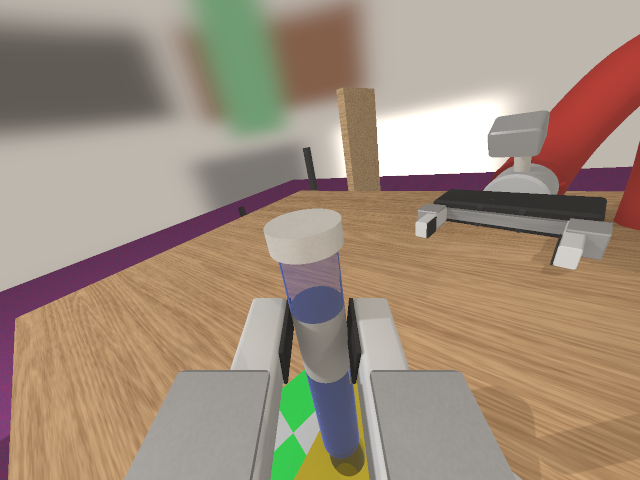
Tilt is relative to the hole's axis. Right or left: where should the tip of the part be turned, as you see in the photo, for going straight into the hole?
left
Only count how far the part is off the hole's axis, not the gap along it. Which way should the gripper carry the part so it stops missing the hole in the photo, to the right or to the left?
It should carry it to the right.
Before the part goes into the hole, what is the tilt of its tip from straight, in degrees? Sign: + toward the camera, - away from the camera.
+4°
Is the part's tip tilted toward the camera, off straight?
Yes.
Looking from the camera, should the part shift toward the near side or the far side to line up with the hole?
Near side
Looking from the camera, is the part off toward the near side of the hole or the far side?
Far side
